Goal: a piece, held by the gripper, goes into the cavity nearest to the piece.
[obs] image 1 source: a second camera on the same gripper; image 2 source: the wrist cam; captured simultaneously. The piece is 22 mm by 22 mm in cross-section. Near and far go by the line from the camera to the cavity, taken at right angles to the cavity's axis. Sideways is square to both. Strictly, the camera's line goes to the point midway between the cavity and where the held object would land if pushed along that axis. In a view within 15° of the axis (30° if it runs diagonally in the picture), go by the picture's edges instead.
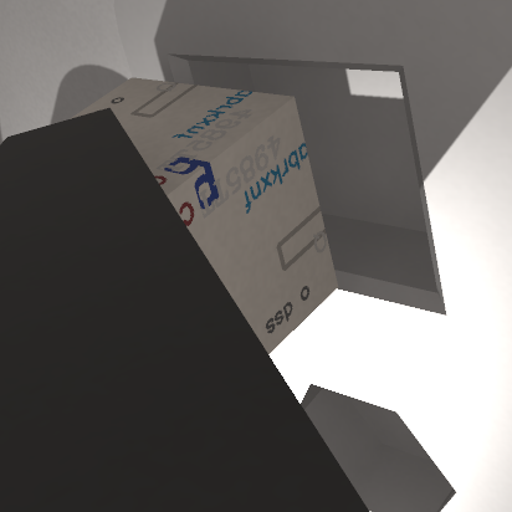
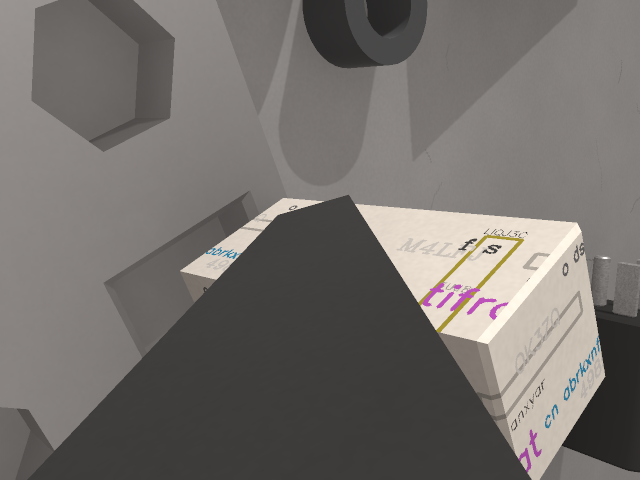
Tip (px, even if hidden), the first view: [235, 175]
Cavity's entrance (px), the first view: [300, 179]
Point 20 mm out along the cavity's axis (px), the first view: [182, 290]
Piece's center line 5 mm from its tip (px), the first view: [205, 199]
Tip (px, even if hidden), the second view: [256, 291]
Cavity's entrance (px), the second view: [215, 308]
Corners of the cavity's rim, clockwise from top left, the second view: [116, 285], [246, 202], [295, 326], [183, 417]
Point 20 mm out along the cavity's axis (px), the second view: [298, 338]
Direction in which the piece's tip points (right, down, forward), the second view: [-0.70, -0.09, 0.71]
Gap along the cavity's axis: 2.1 mm
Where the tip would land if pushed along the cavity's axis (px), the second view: [248, 288]
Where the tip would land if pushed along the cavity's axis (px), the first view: [246, 165]
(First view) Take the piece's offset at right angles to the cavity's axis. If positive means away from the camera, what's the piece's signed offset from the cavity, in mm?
+4.7 mm
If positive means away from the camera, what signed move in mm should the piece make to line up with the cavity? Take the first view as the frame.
-4.7 mm
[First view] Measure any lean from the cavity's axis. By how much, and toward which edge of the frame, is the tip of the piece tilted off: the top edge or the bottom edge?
2° toward the bottom edge
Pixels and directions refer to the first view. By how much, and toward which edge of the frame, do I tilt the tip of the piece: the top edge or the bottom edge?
2° toward the top edge
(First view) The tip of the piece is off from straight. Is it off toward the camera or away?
toward
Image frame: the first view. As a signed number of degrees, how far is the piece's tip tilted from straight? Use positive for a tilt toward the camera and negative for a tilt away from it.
+3°
